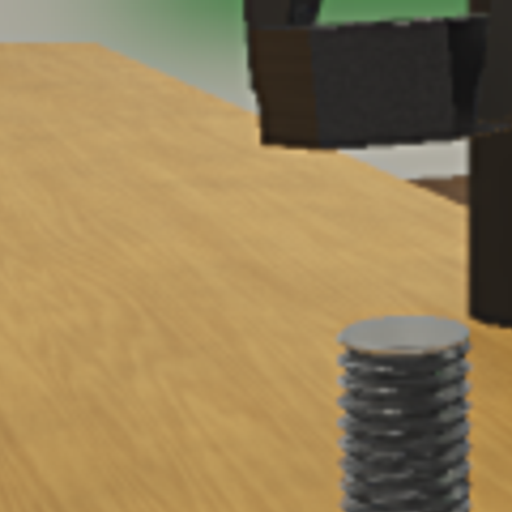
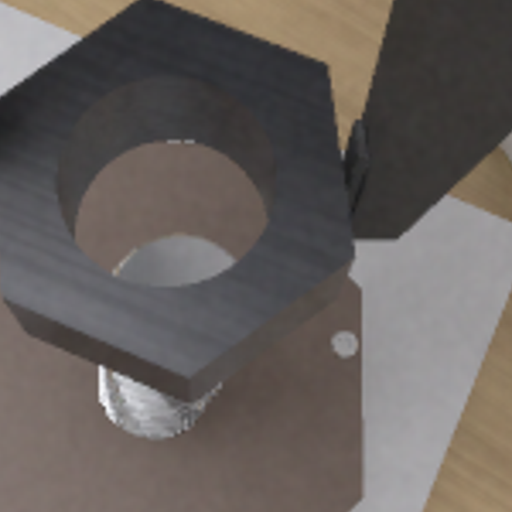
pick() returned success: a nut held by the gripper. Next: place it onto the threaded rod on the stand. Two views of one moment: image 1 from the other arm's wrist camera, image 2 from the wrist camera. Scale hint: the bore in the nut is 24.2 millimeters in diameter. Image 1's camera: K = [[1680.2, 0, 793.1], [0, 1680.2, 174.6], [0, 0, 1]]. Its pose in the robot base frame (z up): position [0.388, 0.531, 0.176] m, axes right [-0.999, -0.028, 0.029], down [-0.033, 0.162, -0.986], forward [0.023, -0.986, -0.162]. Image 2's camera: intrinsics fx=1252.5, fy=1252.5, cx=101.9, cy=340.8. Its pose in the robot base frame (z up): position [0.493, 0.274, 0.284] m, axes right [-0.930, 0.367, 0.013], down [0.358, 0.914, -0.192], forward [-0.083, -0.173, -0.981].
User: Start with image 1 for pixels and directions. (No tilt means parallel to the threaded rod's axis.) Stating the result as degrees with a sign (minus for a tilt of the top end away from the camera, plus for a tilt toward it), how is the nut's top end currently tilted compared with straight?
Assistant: -3°

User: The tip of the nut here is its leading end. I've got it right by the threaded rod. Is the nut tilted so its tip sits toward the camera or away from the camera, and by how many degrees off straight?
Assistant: Tip toward the camera, 3°

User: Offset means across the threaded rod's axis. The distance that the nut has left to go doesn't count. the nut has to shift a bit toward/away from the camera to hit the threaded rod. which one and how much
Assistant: toward, 3.7 mm

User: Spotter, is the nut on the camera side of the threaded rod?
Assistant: No

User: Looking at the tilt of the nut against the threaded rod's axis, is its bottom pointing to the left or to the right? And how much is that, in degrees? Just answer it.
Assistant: Right, 4°

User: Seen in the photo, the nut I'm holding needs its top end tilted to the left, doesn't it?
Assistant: No
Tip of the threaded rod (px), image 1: (404, 330)
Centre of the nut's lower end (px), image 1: (390, 136)
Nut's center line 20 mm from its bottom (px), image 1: (381, 24)
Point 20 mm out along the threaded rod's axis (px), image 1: (403, 220)
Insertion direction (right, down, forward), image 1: [-0.03, 0.99, 0.16]
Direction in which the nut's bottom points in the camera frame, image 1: [0.06, 0.99, 0.12]
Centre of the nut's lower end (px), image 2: (171, 231)
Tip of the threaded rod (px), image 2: (181, 306)
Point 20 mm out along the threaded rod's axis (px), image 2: (192, 273)
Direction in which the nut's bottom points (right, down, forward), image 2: [0.08, 0.19, 0.98]
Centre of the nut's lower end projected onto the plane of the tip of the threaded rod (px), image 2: (155, 294)
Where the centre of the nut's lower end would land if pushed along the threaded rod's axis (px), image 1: (392, 325)
